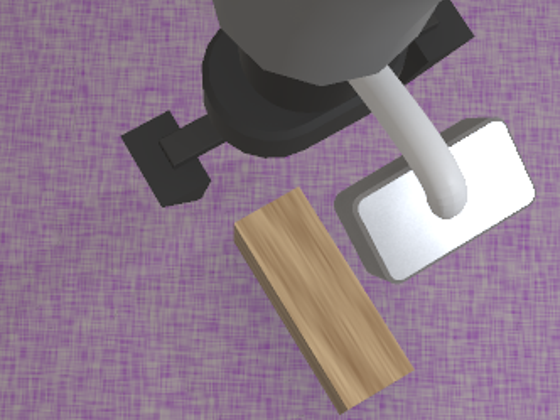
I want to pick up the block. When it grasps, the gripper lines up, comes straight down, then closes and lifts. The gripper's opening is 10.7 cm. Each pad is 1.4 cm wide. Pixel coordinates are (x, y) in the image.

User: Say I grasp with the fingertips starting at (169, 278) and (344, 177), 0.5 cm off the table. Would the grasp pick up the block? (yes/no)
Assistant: yes
